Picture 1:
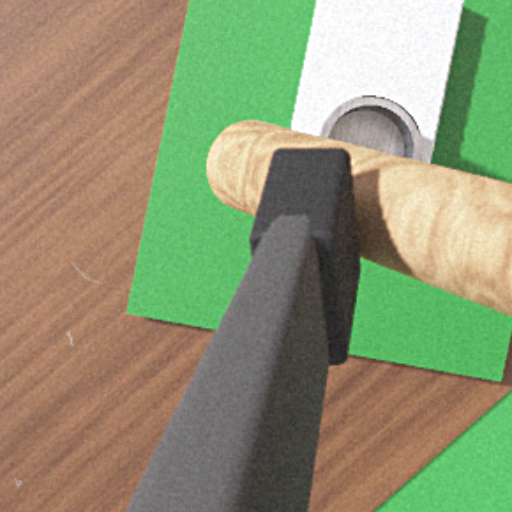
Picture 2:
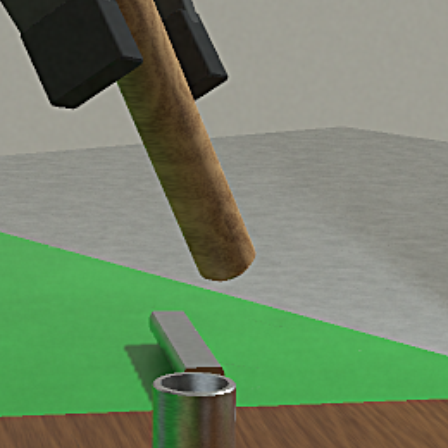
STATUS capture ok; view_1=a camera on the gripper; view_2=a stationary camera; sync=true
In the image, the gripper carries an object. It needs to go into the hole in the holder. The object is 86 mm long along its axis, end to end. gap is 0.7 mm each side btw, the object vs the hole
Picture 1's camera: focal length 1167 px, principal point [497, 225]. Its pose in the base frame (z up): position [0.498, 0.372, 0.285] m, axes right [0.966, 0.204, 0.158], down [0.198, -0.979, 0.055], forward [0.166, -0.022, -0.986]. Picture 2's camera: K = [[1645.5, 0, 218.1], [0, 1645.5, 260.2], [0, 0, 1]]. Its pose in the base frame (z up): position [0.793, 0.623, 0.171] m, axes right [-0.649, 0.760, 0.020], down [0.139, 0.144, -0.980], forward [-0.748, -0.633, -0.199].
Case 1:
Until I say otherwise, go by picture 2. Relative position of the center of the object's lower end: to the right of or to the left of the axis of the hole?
right

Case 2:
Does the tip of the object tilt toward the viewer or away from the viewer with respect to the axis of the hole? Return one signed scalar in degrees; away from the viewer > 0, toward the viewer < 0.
+22

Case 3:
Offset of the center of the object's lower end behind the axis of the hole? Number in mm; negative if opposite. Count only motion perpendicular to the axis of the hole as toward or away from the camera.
+20.6

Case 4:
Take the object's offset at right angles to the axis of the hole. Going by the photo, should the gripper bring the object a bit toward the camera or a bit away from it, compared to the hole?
A bit toward the camera, 20.6 mm.

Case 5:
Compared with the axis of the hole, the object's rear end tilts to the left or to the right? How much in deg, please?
left, 21°

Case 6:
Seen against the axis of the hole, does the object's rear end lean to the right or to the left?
left

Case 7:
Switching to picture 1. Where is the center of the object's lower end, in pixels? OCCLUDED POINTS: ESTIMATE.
[244, 164]

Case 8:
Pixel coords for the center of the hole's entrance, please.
[370, 148]

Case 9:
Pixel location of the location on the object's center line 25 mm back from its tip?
[319, 187]

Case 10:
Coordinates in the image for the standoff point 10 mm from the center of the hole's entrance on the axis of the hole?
[373, 147]

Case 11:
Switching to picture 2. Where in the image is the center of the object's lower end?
[229, 266]

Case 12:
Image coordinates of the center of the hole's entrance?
[194, 382]

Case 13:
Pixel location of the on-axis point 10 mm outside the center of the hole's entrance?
[195, 341]

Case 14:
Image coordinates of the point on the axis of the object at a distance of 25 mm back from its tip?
[194, 184]

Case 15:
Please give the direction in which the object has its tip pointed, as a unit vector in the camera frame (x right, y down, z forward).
[0.33, 0.79, 0.52]

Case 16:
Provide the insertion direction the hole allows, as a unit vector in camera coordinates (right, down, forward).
[-0.02, 0.98, 0.20]

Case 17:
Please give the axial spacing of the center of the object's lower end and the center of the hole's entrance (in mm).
24.0 mm

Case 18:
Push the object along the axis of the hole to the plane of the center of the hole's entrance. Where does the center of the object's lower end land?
[227, 361]

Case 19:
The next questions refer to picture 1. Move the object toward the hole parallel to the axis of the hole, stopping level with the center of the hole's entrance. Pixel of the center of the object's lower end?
[252, 163]

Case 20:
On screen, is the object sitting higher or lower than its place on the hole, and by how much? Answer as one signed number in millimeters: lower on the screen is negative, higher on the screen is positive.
-2.9 mm

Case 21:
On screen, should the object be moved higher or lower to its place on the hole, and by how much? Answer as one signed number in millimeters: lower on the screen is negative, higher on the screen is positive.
+2.9 mm
